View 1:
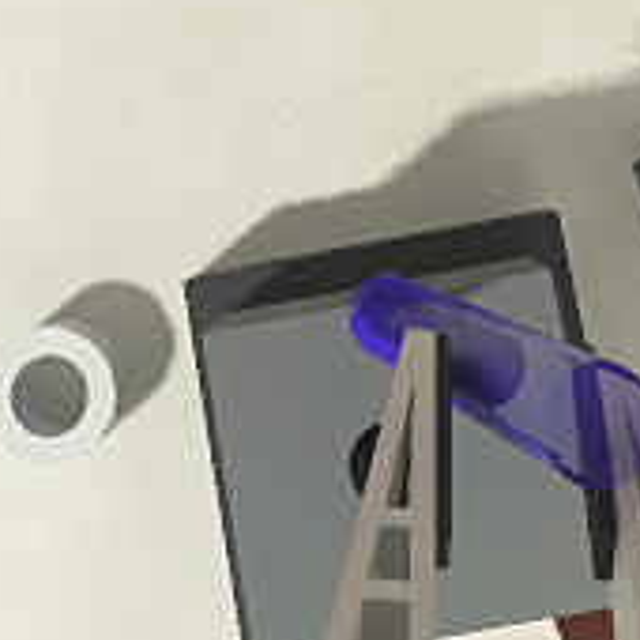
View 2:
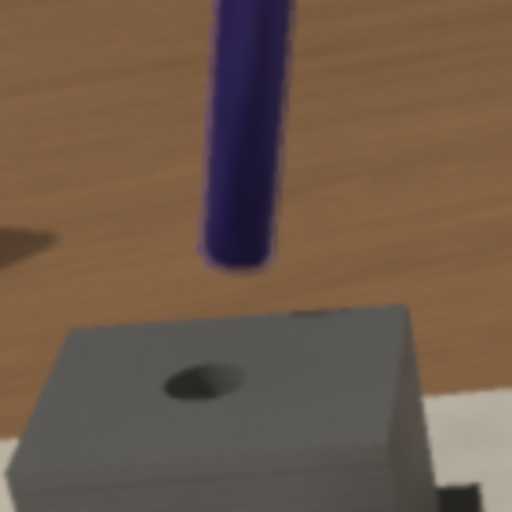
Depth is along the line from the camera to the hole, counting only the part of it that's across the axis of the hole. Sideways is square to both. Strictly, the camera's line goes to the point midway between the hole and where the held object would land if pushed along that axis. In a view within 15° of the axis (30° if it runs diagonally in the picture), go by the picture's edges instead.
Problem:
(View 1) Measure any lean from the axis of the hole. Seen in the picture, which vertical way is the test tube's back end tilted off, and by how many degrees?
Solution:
Down, 3°

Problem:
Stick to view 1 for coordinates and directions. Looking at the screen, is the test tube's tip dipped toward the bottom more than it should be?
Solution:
No

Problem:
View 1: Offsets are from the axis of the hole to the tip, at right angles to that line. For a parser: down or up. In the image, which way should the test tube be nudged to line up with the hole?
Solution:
down

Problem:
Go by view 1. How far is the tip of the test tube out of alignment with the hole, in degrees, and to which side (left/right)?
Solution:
15 degrees, left

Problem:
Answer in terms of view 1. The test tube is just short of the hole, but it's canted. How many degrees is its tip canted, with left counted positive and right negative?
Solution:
+15°
